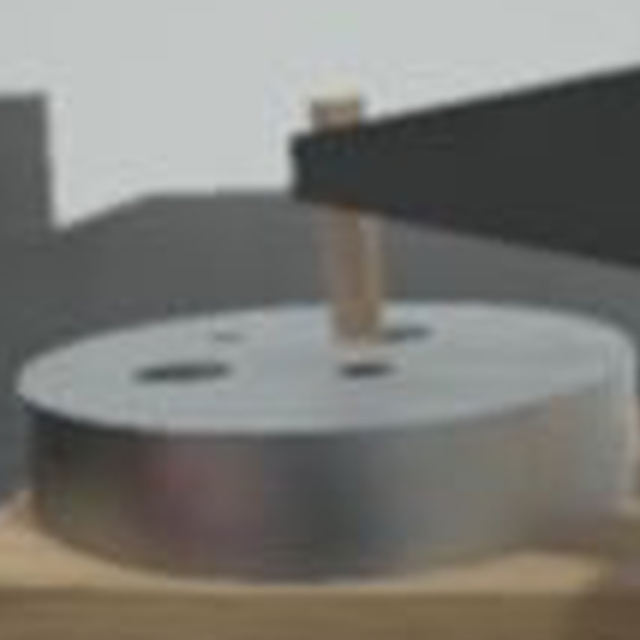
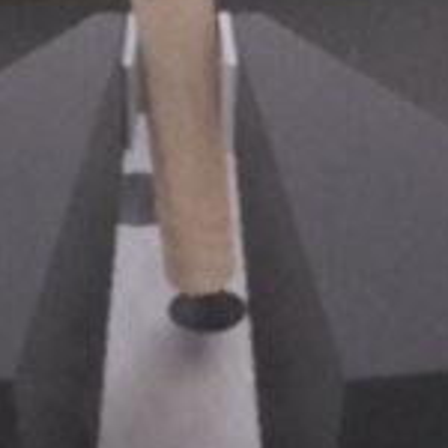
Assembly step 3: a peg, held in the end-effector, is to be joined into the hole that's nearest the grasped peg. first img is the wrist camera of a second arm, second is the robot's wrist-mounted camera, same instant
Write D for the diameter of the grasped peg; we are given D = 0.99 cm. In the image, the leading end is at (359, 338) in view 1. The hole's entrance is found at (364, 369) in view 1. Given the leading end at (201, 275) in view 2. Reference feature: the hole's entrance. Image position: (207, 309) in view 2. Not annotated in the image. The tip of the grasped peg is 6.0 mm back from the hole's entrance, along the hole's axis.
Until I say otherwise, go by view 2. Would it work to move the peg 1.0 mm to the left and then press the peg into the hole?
No. That move goes the wrong way. Tilt the peg's top 5.4 degrees to the right, pivoting on its leading end. Move the peg 1.0 mm to the right. Then slide it straight in.
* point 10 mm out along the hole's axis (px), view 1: (361, 315)
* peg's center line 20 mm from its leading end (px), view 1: (348, 229)
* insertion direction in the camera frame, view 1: [0.05, 0.99, 0.09]
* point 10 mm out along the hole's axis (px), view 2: (208, 253)
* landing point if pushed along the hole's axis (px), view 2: (200, 308)
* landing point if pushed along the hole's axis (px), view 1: (361, 370)
